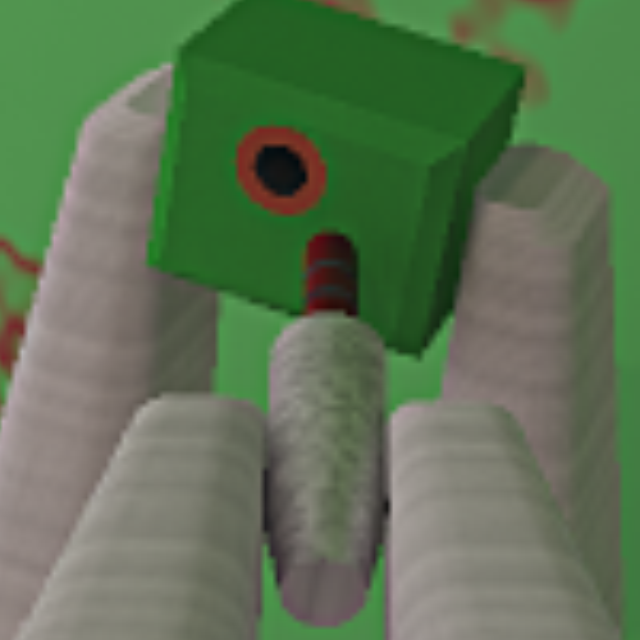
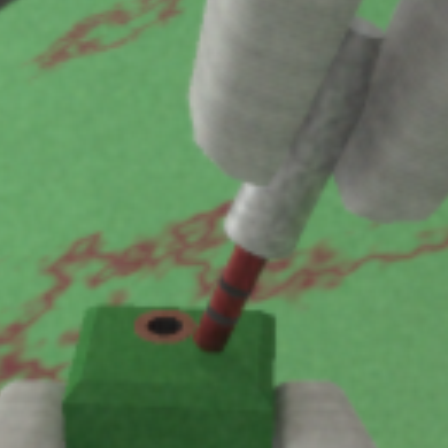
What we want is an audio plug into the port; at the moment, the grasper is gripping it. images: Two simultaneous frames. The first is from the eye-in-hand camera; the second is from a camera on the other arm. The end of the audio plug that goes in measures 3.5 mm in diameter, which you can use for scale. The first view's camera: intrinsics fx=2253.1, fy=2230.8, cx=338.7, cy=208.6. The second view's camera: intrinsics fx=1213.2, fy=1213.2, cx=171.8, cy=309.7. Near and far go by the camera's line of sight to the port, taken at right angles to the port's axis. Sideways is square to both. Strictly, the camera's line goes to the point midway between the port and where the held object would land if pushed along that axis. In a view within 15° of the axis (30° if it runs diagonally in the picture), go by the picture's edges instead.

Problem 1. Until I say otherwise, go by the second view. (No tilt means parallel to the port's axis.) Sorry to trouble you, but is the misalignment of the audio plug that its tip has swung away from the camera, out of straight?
Yes
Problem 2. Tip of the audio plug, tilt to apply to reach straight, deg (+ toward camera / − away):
2°
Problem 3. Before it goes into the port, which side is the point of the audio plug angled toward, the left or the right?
It's angled toward the left.
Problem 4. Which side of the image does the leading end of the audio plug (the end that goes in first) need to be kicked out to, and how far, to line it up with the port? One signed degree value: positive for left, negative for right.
-20°
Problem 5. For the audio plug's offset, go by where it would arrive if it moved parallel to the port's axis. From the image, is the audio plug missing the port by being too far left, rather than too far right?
No
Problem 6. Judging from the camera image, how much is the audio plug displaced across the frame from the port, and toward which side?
4.4 mm toward the right
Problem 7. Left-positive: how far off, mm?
-4.4 mm
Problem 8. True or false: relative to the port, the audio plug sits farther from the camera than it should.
False
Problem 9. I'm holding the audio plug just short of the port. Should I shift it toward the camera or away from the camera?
I should shift it away from the camera.
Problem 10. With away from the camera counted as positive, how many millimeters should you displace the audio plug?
4.6 mm
